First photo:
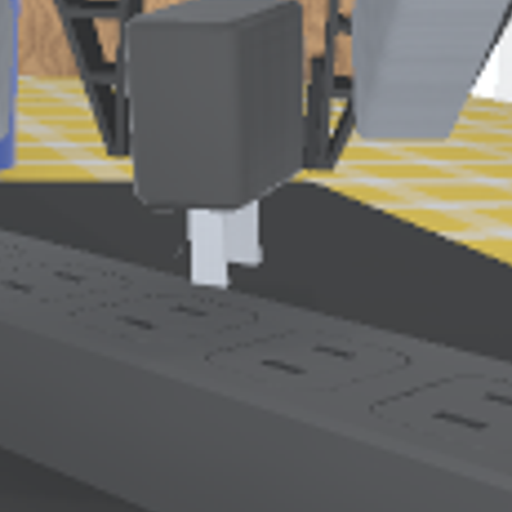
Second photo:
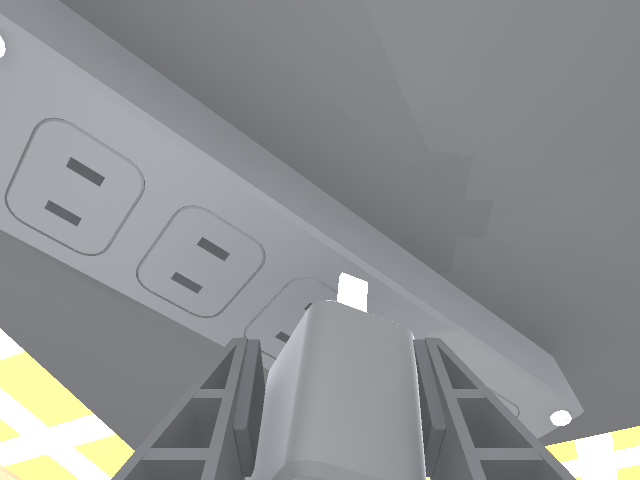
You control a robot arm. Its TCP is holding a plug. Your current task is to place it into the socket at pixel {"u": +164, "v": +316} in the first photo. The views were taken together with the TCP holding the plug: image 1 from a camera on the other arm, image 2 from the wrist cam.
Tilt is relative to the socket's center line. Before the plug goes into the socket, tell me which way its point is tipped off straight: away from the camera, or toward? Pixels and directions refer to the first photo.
Away
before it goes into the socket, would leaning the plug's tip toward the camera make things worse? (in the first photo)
no
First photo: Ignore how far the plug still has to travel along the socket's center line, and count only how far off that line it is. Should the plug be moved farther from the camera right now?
No
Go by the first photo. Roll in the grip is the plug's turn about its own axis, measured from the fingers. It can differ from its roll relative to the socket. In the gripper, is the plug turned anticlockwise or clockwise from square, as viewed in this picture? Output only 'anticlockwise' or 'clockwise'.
clockwise
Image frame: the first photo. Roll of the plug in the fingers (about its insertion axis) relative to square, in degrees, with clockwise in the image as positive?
23°
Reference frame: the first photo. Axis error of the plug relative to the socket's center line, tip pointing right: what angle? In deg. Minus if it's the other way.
+5
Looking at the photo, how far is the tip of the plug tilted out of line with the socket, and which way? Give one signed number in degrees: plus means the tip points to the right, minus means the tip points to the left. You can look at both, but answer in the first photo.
5°
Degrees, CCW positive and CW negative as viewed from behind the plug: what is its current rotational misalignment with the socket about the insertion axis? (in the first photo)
15°
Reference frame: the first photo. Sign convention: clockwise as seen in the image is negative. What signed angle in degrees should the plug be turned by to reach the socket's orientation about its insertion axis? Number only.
-15
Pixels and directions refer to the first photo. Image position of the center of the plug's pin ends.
x=226, y=273
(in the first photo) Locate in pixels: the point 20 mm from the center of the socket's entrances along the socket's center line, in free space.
x=169, y=200
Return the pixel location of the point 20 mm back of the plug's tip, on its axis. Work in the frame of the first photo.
x=222, y=165
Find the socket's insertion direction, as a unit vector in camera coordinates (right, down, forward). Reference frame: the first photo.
[-0.05, 0.98, 0.19]
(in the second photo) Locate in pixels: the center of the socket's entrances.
x=303, y=326
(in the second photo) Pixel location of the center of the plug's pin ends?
x=341, y=295
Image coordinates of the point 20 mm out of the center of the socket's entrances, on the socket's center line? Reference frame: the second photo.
x=299, y=389
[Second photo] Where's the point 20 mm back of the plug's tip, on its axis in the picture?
x=335, y=368
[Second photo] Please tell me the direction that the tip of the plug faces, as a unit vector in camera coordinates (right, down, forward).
[0.10, -0.63, 0.77]
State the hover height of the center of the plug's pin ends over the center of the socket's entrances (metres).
0.0048
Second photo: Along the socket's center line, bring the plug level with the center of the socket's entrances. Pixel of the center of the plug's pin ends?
x=341, y=282
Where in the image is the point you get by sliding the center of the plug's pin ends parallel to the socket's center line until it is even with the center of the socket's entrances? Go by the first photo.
x=225, y=299
